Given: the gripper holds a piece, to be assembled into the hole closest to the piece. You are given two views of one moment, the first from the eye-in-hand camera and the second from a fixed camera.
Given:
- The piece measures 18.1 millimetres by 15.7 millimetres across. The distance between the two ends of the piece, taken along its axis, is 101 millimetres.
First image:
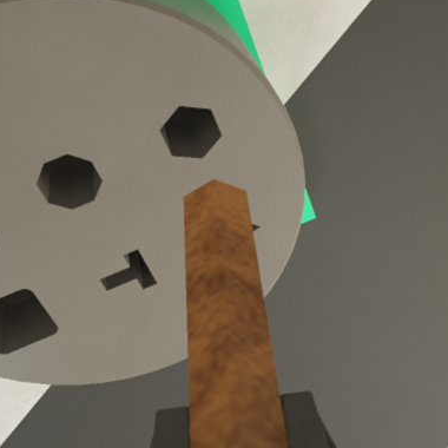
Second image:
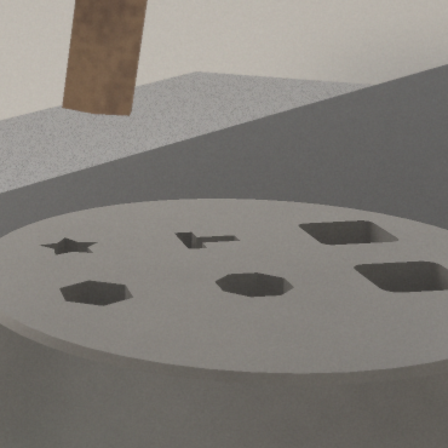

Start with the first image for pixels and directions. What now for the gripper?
Swing the piece's back end 7° right and 3° to the near side, pivoting on its tip. Twist it 16° counterclockwise, as seen from its back end. Then guide it straight in.
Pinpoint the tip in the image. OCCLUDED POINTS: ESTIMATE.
[216, 208]
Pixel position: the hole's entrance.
[191, 132]
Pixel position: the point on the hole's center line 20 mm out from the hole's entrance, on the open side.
[200, 162]
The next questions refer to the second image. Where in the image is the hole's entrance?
[95, 292]
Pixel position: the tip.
[97, 109]
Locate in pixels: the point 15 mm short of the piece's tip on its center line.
[105, 45]
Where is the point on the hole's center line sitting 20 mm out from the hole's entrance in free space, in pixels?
[96, 215]
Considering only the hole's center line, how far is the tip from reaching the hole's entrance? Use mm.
45.8 mm
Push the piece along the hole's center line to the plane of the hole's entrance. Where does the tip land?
[95, 292]
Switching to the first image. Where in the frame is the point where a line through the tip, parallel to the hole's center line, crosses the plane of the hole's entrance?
[191, 133]
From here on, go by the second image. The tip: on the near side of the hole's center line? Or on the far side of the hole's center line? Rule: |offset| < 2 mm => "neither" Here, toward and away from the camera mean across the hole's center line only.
neither
